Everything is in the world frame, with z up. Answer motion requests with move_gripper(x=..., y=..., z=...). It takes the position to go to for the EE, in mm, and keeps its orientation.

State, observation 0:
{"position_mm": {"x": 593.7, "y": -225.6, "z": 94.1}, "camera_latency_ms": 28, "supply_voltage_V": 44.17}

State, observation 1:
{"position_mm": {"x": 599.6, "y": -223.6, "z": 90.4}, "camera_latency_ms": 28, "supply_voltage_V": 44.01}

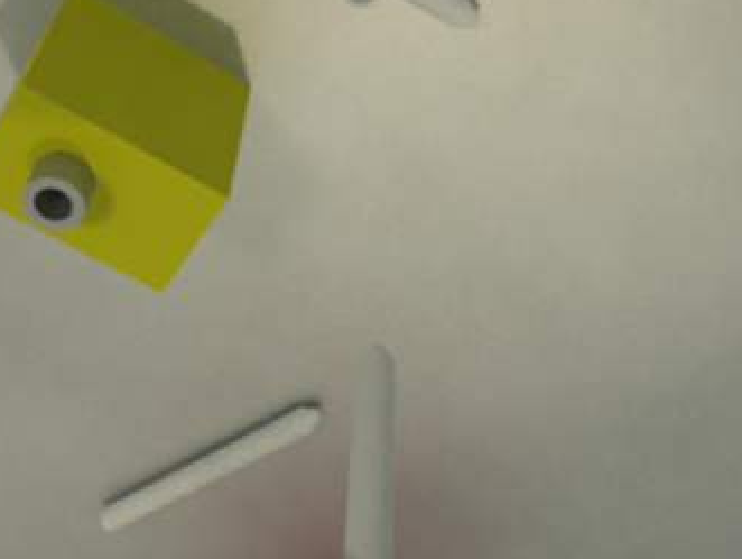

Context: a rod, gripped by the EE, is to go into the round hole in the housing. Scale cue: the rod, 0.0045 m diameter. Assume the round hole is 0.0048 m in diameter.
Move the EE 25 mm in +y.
move_gripper(x=599.6, y=-198.6, z=90.4)
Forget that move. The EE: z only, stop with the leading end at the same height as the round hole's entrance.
move_gripper(x=599.6, y=-223.6, z=70.0)
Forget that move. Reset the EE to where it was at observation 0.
move_gripper(x=593.7, y=-225.6, z=94.1)
